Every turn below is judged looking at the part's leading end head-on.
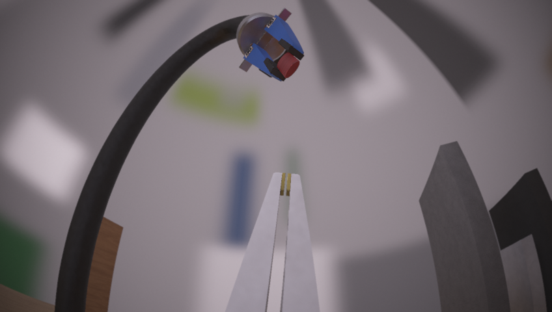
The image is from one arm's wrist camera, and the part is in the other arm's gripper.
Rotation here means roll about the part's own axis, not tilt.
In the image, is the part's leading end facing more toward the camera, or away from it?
toward
